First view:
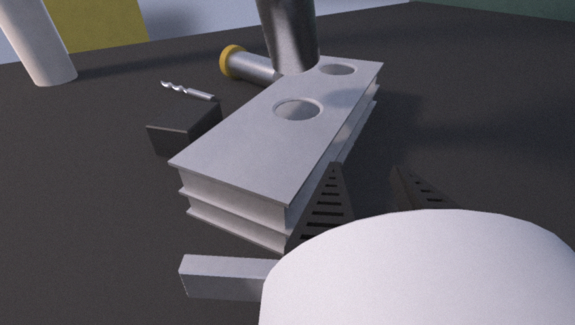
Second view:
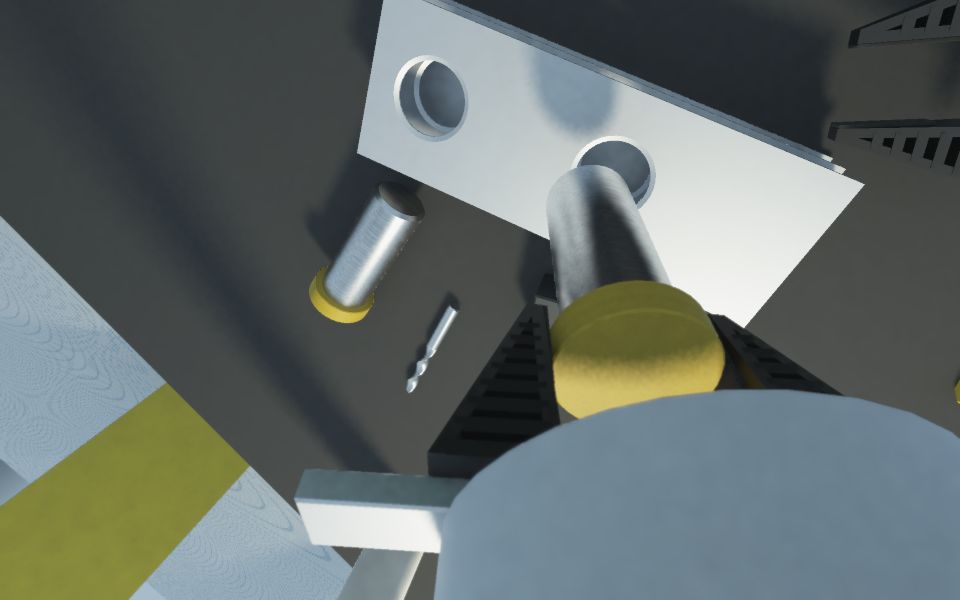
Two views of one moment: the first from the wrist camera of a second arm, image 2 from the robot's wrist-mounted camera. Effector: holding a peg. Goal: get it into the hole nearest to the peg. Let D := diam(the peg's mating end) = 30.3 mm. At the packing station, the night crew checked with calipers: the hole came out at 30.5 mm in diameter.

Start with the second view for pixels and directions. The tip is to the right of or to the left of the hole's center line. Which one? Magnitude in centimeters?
left, 0.62 cm
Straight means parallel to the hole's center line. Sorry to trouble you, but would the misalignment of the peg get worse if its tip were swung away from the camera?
No
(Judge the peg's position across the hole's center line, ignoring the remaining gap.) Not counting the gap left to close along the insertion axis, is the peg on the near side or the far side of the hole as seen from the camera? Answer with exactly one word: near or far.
far
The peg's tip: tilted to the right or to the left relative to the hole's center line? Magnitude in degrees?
left, 16°
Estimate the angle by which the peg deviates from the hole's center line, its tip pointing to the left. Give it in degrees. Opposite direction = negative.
16
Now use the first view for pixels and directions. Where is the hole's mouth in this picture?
(297, 108)
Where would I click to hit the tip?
(296, 62)
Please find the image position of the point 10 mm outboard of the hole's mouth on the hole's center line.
(297, 94)
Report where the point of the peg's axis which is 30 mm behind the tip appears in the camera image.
(287, 14)
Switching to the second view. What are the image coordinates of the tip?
(586, 202)
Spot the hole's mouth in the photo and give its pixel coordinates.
(611, 179)
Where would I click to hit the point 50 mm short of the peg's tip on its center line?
(608, 280)
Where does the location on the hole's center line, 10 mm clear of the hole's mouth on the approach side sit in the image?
(609, 186)
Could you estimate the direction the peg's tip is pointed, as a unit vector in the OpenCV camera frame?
[0.05, -0.61, 0.79]
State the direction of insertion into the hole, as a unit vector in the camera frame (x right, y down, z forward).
[0.30, -0.48, 0.82]
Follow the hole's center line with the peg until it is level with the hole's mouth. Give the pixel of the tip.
(594, 180)
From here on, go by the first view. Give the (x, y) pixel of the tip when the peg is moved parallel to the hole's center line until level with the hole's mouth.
(296, 103)
